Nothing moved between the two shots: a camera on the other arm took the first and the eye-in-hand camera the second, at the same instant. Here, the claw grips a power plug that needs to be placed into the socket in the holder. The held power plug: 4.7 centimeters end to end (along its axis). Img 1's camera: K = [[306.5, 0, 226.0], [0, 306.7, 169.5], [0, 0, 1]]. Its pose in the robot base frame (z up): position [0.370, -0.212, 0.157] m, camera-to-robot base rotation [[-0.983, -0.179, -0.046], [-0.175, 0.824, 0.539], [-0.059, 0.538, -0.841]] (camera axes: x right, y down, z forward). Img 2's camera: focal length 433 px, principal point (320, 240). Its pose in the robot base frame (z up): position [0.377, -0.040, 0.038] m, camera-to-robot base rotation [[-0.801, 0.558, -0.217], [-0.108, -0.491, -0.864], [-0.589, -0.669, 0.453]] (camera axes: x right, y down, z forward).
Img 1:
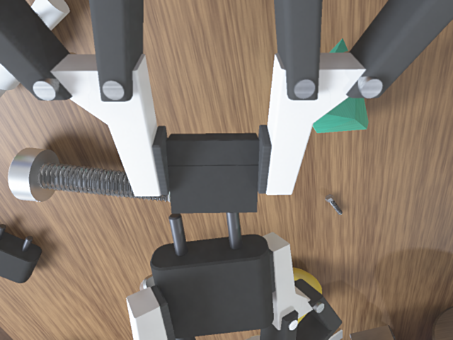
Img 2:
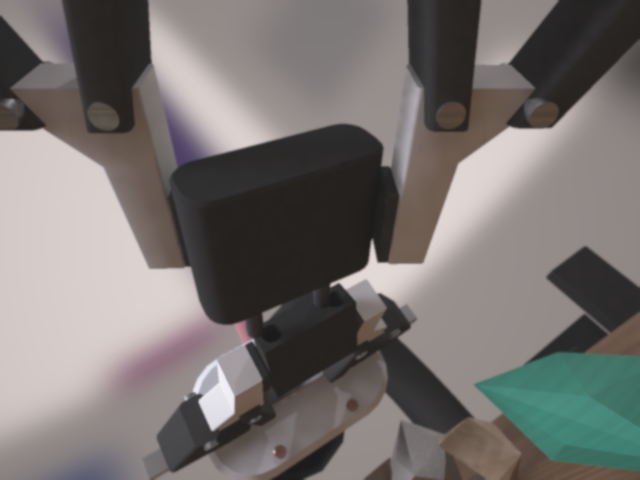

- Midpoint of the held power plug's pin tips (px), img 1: (203, 211)

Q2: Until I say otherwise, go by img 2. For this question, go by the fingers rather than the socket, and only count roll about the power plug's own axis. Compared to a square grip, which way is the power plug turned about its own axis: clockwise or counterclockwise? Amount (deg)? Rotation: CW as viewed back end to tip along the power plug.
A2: Counterclockwise, 27.8°

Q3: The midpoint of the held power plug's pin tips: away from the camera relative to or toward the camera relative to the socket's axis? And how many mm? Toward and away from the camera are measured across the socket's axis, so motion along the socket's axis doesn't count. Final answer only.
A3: Toward, 0.6 mm

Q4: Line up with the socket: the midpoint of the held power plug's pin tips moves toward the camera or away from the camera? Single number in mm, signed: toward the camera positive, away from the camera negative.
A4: -0.6
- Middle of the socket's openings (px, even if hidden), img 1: (214, 206)
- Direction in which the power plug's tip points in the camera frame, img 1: [-0.11, -0.93, -0.36]

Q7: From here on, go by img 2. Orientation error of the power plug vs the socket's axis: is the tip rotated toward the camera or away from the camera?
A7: Toward

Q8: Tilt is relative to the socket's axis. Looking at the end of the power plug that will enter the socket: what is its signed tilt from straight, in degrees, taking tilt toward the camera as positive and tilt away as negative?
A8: 2.1°

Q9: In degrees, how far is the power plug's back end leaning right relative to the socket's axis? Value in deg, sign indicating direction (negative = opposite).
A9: 5.7

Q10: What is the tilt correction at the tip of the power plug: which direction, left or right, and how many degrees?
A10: Right, 5.7°
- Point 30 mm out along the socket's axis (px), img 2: (290, 231)
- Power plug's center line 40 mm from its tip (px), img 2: (284, 187)

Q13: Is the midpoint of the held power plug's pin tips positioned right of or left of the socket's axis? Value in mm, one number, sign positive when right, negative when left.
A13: -3.7
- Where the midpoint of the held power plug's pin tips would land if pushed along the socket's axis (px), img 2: (290, 320)
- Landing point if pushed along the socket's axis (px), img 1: (203, 208)
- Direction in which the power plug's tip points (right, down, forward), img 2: [-0.02, 0.75, 0.66]
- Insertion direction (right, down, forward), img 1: [0.00, -0.93, -0.36]
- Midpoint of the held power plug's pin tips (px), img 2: (289, 317)
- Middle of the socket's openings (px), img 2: (304, 315)

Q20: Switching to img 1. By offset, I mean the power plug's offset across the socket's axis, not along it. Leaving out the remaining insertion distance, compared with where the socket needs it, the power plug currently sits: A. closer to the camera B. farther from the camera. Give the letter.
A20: A

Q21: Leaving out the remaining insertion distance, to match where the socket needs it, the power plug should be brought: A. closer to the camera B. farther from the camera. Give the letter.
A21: B
